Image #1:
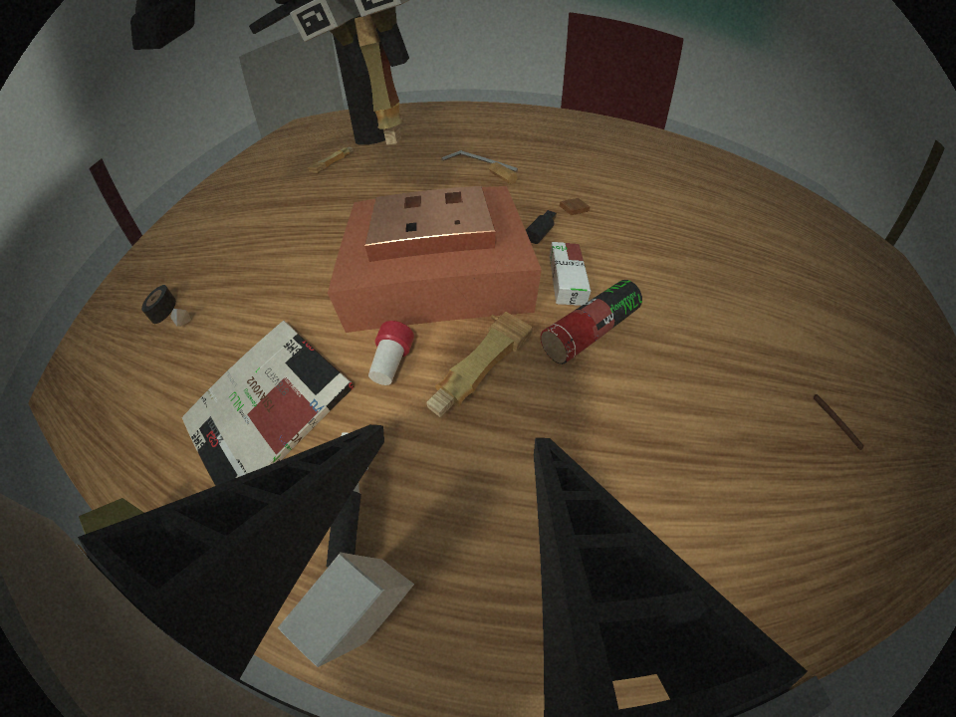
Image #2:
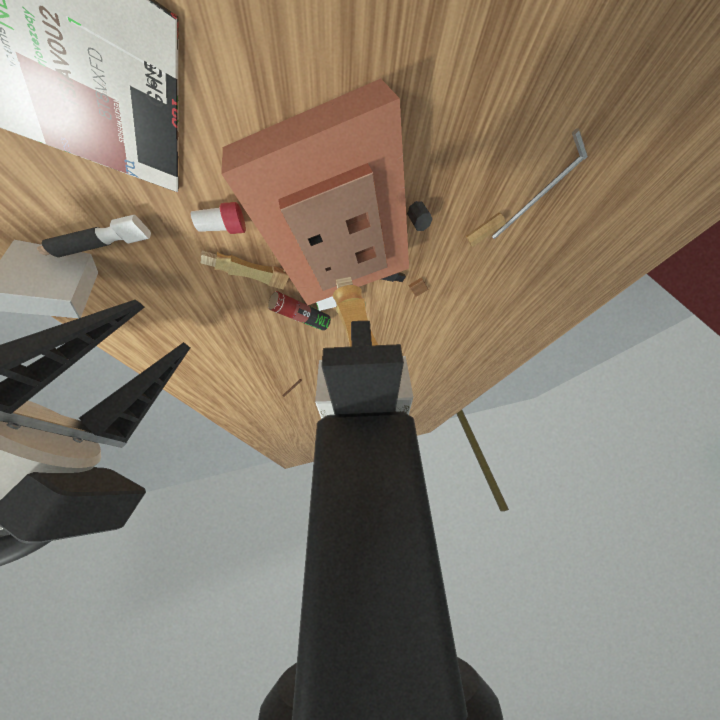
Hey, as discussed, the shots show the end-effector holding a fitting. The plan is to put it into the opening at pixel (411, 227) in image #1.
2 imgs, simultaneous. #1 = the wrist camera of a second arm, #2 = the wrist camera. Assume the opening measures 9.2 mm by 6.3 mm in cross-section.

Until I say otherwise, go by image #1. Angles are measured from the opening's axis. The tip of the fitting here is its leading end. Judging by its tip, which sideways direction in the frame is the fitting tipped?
Right
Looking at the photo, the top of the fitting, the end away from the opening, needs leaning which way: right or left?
right
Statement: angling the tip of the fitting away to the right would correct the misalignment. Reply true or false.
false
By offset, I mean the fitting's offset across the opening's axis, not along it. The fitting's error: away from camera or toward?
Away from the camera.
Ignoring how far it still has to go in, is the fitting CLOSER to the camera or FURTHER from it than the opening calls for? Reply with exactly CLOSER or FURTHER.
FURTHER
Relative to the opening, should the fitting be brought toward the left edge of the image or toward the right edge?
It should be brought toward the right edge.
